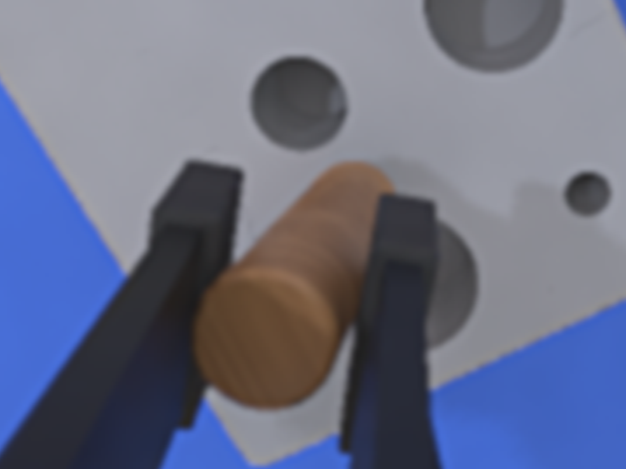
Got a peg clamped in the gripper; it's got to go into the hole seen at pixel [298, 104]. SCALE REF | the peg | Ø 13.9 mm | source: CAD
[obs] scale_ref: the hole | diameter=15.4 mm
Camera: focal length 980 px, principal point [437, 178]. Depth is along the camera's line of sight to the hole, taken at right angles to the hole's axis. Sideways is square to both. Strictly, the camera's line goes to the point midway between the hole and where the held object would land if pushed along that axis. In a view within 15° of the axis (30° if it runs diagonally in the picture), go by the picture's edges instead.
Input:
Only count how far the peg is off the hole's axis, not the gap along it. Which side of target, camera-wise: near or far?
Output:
Far.
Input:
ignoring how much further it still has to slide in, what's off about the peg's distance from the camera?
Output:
it's too far
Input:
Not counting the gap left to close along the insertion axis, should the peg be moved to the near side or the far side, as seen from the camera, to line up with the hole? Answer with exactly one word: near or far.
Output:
near
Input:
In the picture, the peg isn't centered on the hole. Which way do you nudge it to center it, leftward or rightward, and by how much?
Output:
Leftward, 13.9 mm
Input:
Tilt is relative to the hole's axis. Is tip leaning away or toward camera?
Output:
away
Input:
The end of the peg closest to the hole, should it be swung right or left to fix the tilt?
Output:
It should be swung left.
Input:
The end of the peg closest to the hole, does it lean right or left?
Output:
It leans right.
